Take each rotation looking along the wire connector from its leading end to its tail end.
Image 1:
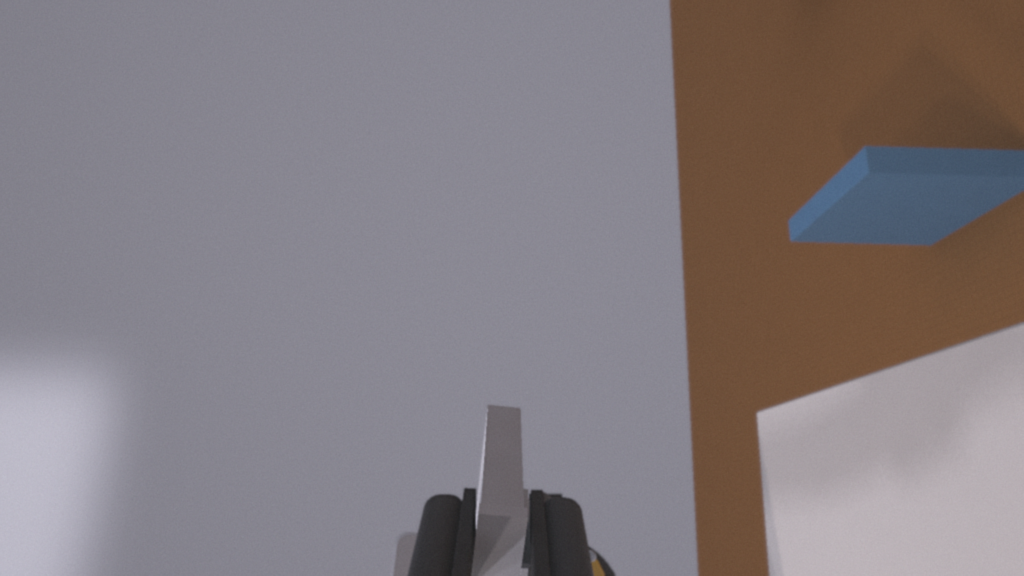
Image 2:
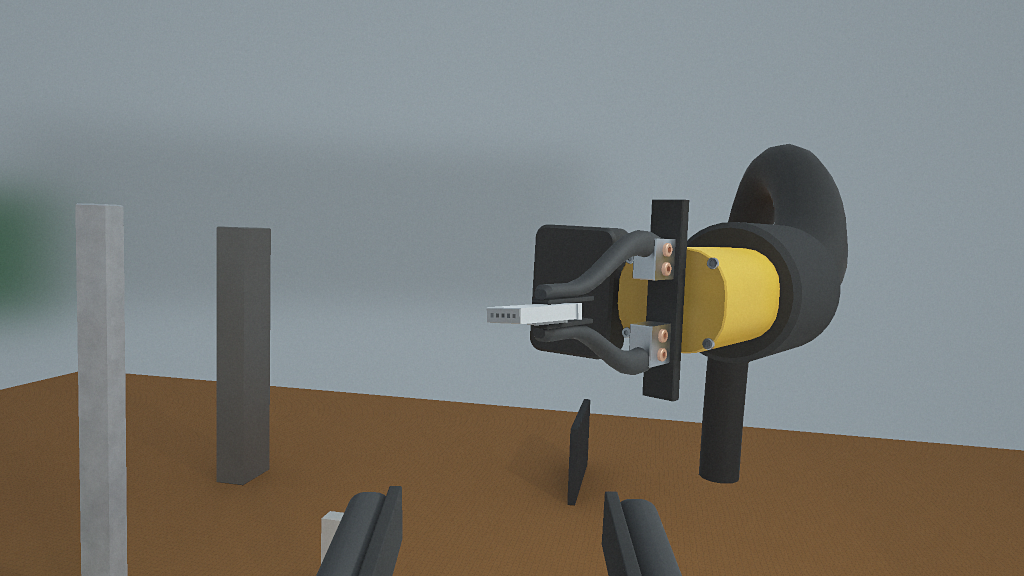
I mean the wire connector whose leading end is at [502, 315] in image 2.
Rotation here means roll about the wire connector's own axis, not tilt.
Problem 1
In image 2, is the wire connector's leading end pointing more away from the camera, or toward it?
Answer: Toward

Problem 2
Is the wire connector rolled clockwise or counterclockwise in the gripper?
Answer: Counterclockwise
